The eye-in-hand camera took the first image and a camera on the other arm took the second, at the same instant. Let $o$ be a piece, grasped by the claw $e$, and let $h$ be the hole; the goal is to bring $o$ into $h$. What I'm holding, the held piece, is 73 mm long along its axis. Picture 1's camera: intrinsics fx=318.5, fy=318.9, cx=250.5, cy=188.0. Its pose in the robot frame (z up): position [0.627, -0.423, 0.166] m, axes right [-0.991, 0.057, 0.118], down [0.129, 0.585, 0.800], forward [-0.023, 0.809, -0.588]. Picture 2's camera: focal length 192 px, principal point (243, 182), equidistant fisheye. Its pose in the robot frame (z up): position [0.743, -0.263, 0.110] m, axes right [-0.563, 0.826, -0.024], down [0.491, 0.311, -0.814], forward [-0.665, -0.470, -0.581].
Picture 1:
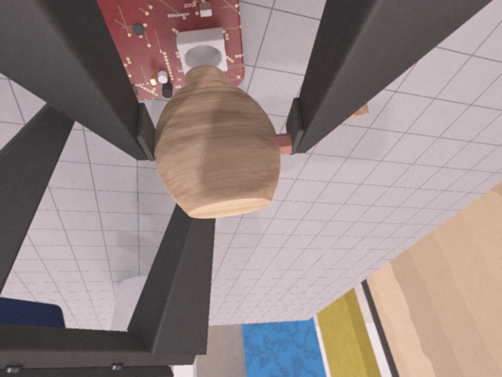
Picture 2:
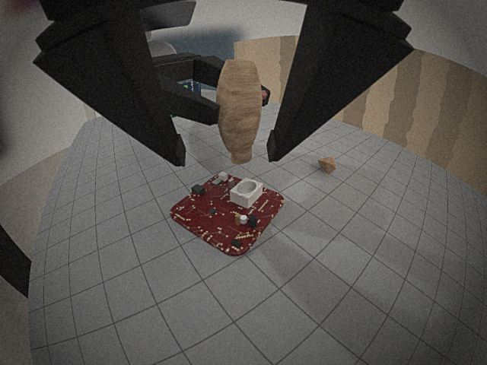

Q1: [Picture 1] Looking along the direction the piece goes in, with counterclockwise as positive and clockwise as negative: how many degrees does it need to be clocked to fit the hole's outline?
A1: 5°
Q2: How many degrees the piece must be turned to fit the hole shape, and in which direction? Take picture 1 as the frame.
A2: 5° counterclockwise
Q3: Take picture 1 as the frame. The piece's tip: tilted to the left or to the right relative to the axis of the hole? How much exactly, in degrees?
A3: Left, 5 degrees
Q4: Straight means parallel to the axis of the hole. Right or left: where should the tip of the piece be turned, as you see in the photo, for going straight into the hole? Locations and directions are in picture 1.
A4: right
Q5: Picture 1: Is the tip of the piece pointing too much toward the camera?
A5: No
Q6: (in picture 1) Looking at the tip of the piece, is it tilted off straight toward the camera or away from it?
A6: Away
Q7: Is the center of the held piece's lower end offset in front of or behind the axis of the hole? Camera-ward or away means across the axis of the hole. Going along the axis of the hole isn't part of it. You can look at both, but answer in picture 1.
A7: In front
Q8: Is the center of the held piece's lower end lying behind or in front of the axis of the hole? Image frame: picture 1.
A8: In front
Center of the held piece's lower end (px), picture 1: (204, 77)
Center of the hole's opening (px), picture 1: (203, 58)
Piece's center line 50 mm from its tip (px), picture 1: (219, 156)
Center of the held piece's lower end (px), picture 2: (241, 160)
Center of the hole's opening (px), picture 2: (246, 186)
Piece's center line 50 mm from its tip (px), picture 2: (241, 93)
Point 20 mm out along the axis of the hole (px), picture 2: (246, 165)
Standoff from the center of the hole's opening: 23.1 mm
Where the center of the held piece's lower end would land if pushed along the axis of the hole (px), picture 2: (242, 184)
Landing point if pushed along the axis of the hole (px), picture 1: (202, 49)
